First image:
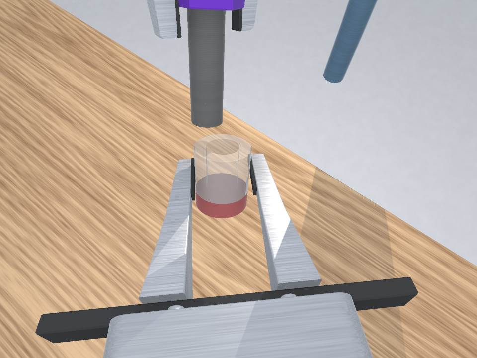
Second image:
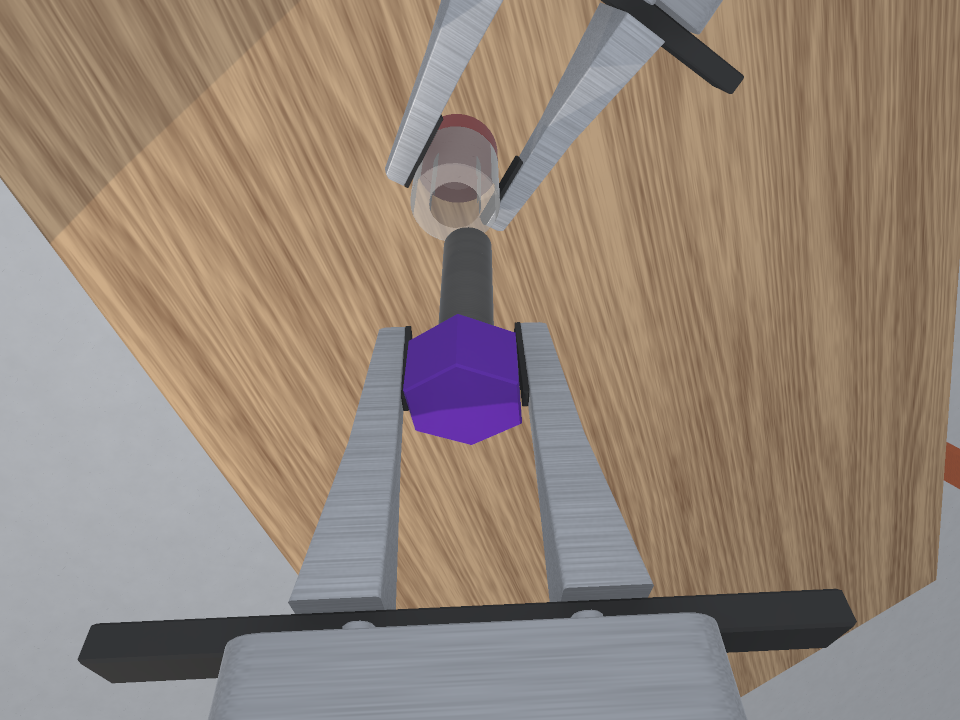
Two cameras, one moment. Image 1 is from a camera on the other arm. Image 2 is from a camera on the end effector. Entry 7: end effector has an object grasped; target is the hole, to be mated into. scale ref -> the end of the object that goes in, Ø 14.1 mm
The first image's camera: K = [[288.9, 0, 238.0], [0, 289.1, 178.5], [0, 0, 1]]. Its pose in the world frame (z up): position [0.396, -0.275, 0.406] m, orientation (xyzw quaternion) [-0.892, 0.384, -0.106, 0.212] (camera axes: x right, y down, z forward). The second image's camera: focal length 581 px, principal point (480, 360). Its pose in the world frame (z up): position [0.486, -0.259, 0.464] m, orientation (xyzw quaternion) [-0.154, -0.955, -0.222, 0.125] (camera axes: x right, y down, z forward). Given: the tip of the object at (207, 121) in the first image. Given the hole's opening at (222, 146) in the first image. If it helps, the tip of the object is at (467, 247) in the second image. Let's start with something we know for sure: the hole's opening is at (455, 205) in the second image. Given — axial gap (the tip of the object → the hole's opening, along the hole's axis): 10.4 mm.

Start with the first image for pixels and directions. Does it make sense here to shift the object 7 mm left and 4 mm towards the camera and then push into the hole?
No. That move goes the wrong way. Shift the object 7 mm right and 4 mm towards the camera. Then slide it straight in.
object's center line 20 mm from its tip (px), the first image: (206, 75)
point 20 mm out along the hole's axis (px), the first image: (224, 104)
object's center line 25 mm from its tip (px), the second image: (466, 303)
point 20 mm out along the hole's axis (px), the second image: (453, 245)
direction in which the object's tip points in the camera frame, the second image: [0.00, -0.72, 0.69]
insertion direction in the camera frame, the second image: [0.00, -0.72, 0.69]
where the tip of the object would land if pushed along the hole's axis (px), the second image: (468, 227)
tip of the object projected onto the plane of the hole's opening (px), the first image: (207, 141)
